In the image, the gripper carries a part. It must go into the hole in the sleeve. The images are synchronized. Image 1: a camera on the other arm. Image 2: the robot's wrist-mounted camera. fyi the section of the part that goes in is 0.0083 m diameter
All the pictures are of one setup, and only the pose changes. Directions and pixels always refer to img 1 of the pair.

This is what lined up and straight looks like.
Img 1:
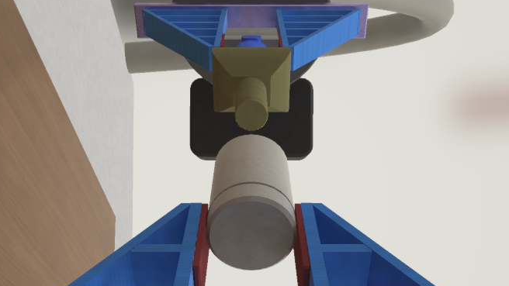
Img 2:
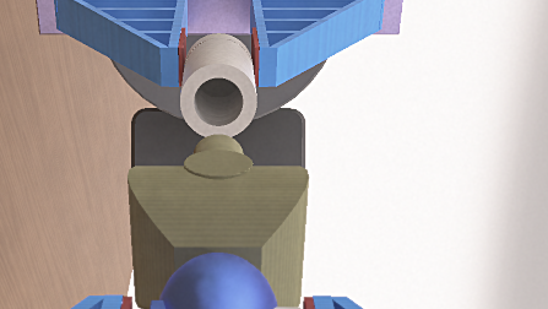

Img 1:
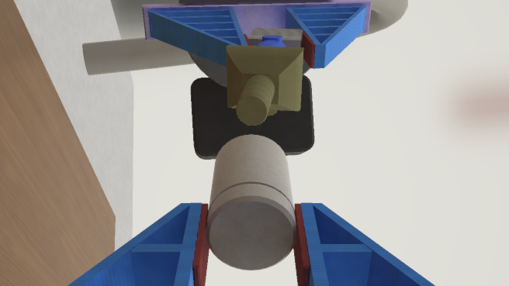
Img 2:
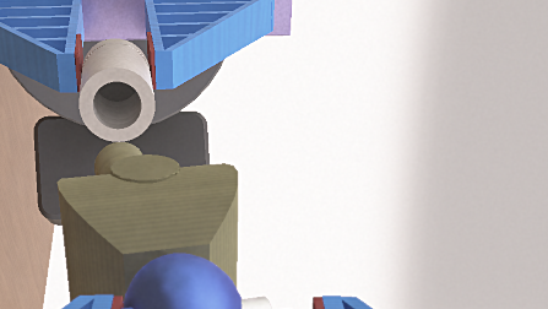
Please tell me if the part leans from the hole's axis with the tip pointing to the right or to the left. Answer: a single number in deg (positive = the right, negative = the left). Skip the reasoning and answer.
-8
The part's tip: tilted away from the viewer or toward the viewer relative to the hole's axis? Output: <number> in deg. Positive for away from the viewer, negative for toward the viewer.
-1
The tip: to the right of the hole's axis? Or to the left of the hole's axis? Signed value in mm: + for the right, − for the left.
0
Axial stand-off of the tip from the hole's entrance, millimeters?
32 mm

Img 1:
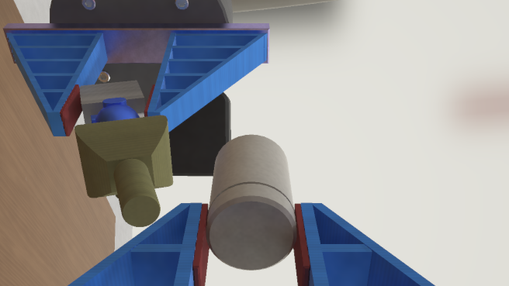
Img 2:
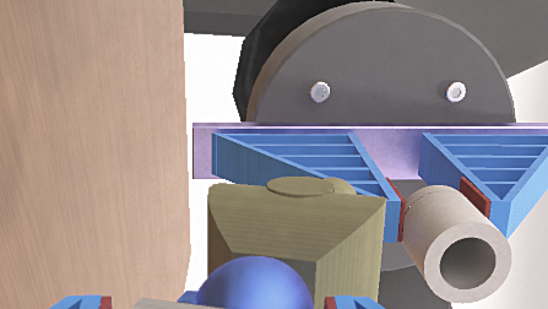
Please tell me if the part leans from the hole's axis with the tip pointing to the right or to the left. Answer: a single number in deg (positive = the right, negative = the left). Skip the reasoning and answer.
+18
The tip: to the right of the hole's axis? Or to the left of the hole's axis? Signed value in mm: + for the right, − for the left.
-21
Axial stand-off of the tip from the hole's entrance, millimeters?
1 mm

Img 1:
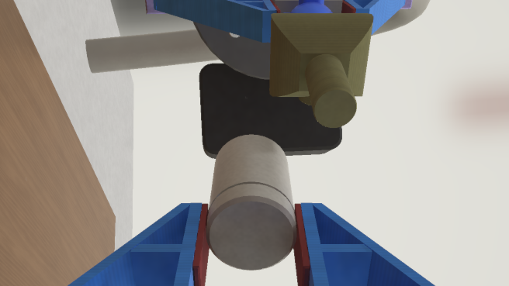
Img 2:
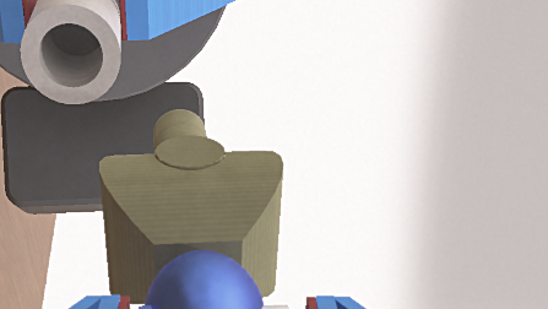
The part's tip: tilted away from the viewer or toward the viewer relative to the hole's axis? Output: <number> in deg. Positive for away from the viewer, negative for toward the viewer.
+5
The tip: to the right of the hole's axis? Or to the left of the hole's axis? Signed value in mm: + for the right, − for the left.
+18
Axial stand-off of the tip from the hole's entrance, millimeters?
0 mm

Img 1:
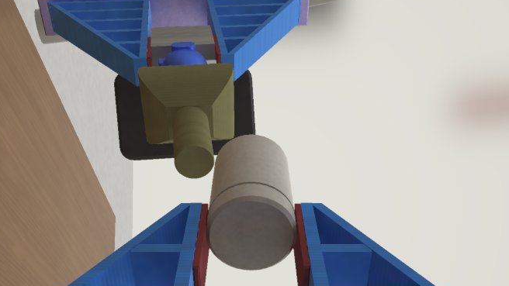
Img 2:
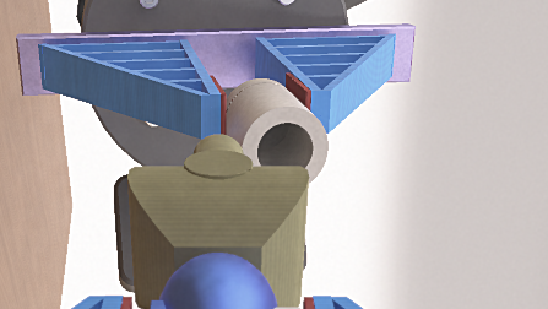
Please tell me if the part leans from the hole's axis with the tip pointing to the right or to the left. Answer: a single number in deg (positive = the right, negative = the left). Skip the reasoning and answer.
+9
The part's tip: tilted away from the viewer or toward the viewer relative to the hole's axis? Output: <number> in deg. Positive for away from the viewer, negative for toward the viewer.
+4
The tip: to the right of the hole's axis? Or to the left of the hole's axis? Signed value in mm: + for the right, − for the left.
-12
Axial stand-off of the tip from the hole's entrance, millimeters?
3 mm
